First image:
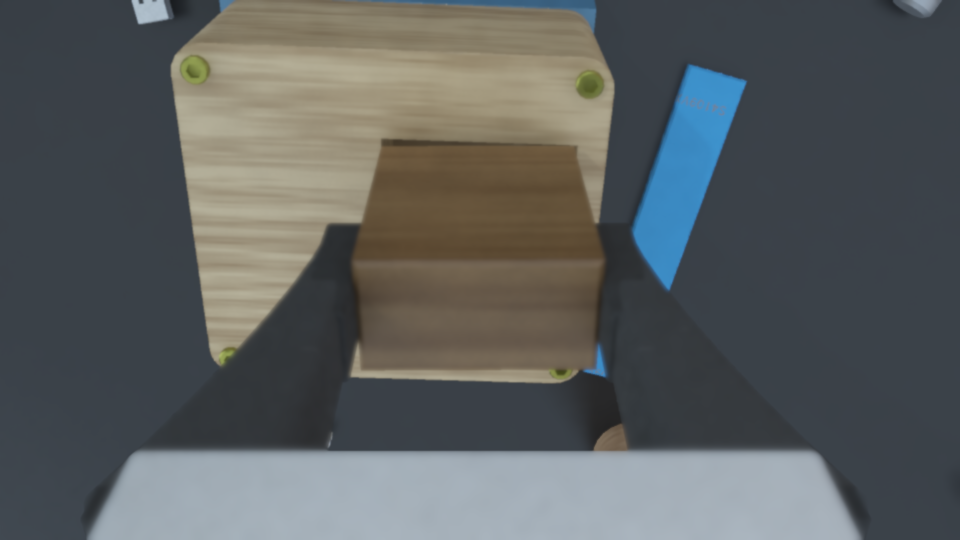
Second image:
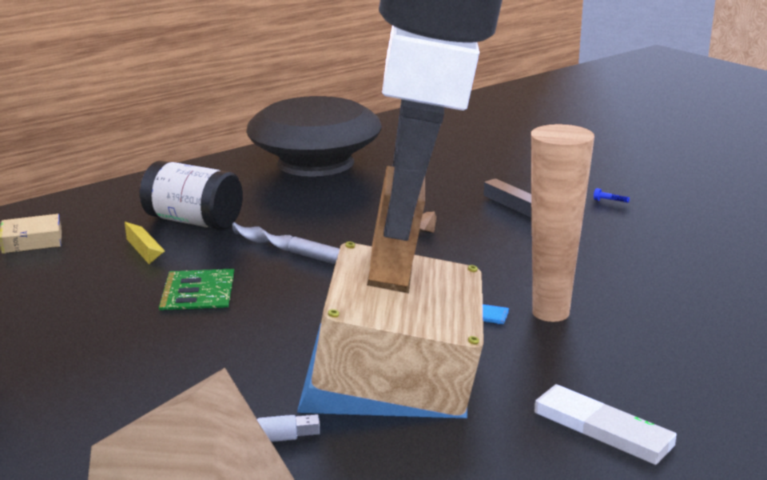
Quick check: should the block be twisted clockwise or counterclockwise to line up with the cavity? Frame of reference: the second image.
clockwise
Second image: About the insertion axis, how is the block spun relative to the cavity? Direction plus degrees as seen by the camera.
CCW 2.2°
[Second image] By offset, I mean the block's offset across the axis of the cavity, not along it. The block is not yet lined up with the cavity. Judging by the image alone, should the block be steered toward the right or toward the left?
Toward the right
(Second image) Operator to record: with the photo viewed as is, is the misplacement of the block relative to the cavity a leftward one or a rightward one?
Leftward
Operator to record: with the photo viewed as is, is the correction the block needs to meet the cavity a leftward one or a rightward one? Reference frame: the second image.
Rightward
